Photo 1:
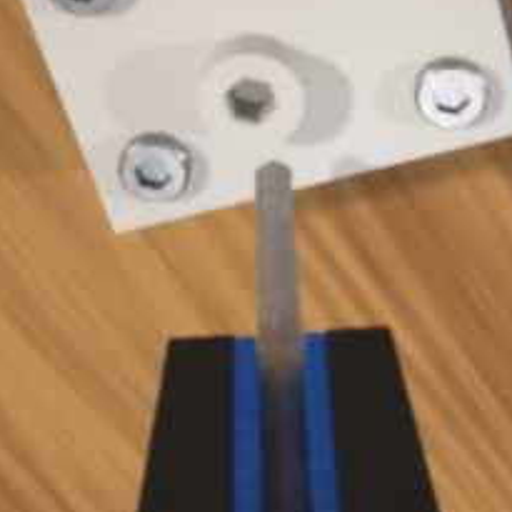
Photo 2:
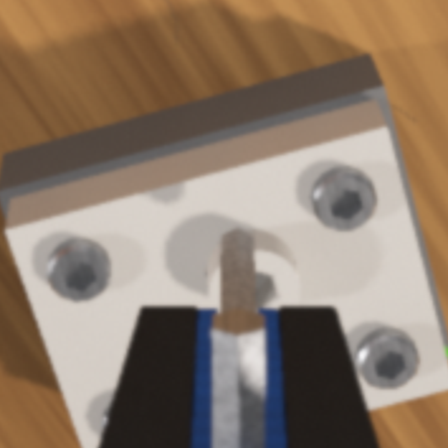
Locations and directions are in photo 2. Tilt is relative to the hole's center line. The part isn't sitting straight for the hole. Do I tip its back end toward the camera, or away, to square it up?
Away

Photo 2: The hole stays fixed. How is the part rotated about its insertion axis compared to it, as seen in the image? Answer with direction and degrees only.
clockwise 15 degrees

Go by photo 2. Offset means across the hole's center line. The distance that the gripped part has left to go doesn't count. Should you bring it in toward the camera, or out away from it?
Out away from it

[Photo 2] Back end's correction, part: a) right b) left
a

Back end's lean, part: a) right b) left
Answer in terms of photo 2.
b

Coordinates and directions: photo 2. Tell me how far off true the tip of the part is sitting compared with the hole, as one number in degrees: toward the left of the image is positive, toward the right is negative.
-3°

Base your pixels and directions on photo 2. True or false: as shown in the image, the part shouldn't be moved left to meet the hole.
True

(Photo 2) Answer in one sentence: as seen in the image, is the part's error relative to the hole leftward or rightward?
Its error is leftward.
